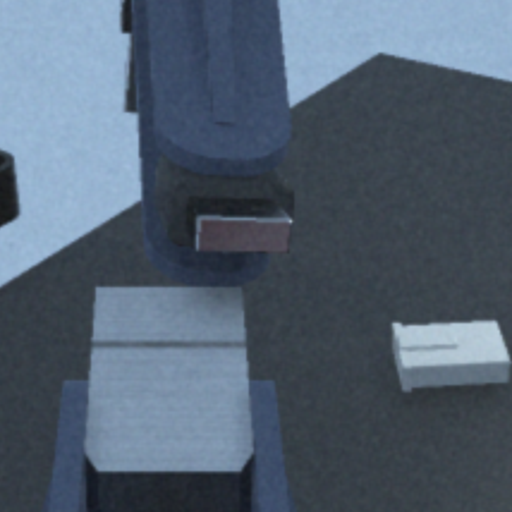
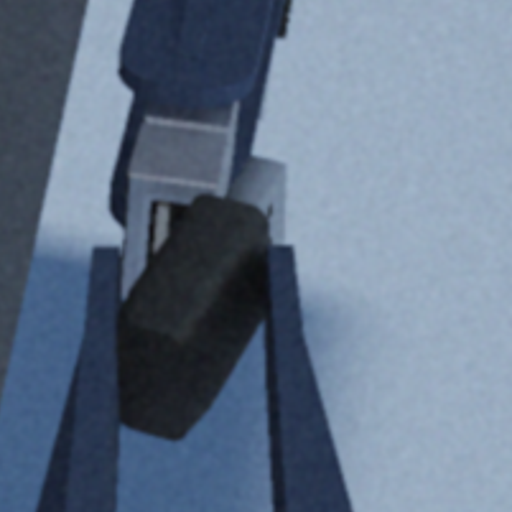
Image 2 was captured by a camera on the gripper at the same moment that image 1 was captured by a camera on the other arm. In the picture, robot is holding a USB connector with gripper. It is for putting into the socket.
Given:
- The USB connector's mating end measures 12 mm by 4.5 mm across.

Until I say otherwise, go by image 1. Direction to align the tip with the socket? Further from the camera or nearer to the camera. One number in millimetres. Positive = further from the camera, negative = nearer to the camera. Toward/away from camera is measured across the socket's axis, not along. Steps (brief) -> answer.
Image 1: tip at (244, 235), socket at (168, 321)
Image 2: tip at (268, 198), socket at (166, 243)
Let g be the gap along the axis, d the offset away from image 1's camera, and s the offset to the right in image 1
s ≈ 10.0 mm
In image 1 it looks 10.8 mm out along the axis: 0.54 g - 0.84 d + 0.04 s = 10.8
In image 2 it looks 10.7 mm across the axis (right is positive): -1.0 d - 0.07 s = 10.7
Solving: g = 1.5 mm, d = -11.4 mm
So: 11.4

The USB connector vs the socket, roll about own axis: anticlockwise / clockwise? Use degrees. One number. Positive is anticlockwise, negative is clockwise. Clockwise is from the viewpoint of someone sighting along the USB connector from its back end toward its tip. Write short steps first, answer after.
Across its tip, its midline runs from (197, 234) to (290, 237)
Matched to the socket, that would run from (196, 237) to (290, 233)
So it's rolled about 4° anticlockwise
So: 4

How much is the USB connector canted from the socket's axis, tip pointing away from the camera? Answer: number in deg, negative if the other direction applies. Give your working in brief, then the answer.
Tip at (244, 235)
30 mm back along its center line: (213, 185)
If it were straight, that would be at (235, 129)
The difference has a component of 50.7 px further from the camera
At about 6.26 px/mm, that's 50.7 / 6.26 = 8.1 mm
Its back end leans asin(8.1 / 30) = 16° that way, so its tip points nearer to the camera
So: -16
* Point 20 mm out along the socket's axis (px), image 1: (168, 243)
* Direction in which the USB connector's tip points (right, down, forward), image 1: [0.10, 0.30, -0.95]
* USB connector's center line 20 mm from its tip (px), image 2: (204, 296)
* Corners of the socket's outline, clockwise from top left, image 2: (150, 198), (190, 204), (182, 287), (143, 282)
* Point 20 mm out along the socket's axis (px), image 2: (144, 338)
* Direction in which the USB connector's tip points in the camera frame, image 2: [0.39, -0.55, 0.74]
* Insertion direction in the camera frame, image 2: [0.12, -0.52, 0.85]
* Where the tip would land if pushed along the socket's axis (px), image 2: (269, 191)
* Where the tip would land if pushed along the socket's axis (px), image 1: (244, 242)

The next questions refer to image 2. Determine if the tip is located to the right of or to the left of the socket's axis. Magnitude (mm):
Right, 11.2 mm

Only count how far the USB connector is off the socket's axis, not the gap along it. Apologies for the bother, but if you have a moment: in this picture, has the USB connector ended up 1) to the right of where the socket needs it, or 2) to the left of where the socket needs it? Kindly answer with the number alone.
1
